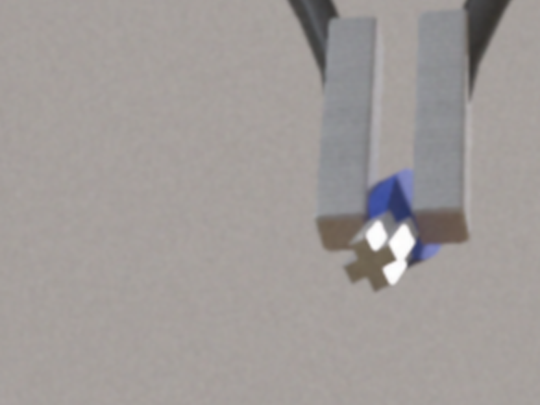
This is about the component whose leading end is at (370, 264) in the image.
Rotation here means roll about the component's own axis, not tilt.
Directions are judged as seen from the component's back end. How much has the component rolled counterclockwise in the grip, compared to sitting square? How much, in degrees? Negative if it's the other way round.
-22.2

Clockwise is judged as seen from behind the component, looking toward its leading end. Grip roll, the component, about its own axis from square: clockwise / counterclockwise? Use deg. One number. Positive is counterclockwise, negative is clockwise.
-22.2

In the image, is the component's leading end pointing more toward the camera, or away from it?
Toward
